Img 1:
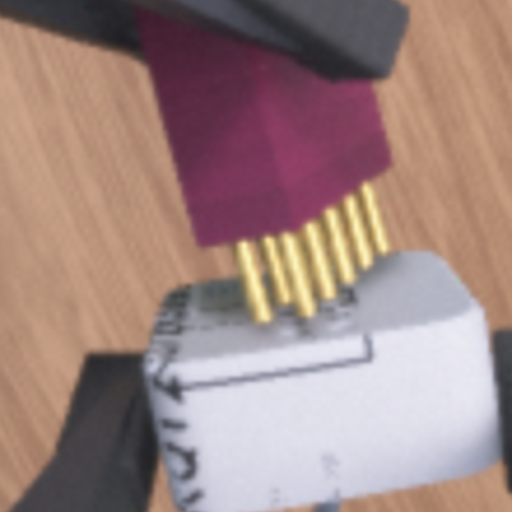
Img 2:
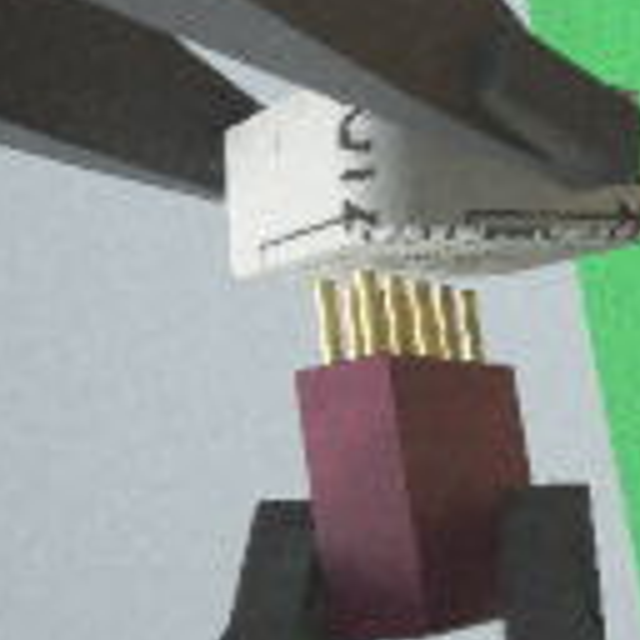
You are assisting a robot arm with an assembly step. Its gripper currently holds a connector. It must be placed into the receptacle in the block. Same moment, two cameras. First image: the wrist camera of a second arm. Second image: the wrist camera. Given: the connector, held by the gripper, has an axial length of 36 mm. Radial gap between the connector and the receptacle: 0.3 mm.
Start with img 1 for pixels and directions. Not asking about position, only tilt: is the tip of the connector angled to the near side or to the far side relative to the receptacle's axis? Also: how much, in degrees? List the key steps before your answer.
If it were straight, the connector would be seen about 77° from end-on
It's seen about 77° from end-on
Its tail end leans 77 - 77 = 0°
Answer: 0°
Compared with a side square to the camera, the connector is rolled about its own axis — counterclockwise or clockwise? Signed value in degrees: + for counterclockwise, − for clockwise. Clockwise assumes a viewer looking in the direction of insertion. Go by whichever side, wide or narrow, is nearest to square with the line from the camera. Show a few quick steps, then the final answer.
Across its tip, its midline runs from (296, 287) to (354, 279)
Square to the camera, that would run from (293, 291) to (356, 274)
So it's rolled about 28° clockwise
Answer: -28
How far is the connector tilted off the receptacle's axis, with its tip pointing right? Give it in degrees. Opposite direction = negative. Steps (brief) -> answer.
Tip at (325, 283)
20 mm back along its center line: (274, 101)
If it were straight, that would be at (296, 97)
The difference has a component of 22.3 px left
At about 9.57 px/mm, that's 22.3 / 9.57 = 2.3 mm
Its tail end leans asin(2.3 / 20) = 7° that way, so its tip points right
Answer: +7
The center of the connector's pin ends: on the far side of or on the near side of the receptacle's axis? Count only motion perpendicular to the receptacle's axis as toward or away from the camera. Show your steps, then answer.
Img 1: tip at (325, 283), receptacle at (312, 305)
Img 2: tip at (398, 287), receptacle at (412, 262)
Let g be the gap along the axis, d the offset away from img 1's camera, and s the offset to the right in img 1
s ≈ 1.7 mm
In img 1 it looks 2.2 mm out along the axis: 0.97 g + 0.24 d = 2.2
In img 2 it looks -1.7 mm across the axis (right is positive): 0.85 d - 0.53 s = -1.7
Solving: g = 2.5 mm, d = -0.9 mm
Answer: Near side
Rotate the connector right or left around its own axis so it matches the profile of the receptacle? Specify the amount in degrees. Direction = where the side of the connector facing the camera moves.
28° right
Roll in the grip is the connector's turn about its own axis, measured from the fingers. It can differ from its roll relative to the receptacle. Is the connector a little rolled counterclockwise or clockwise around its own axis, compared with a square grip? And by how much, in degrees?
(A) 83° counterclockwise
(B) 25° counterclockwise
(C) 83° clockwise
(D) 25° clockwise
B
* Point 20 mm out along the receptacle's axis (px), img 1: (284, 122)
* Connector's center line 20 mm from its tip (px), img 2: (425, 473)
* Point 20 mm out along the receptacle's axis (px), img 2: (429, 450)
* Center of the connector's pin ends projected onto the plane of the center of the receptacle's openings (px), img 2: (396, 264)
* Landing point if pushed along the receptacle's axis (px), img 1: (328, 305)
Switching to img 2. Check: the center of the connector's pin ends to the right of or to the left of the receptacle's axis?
Left
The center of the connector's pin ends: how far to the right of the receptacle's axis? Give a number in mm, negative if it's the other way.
-1.7
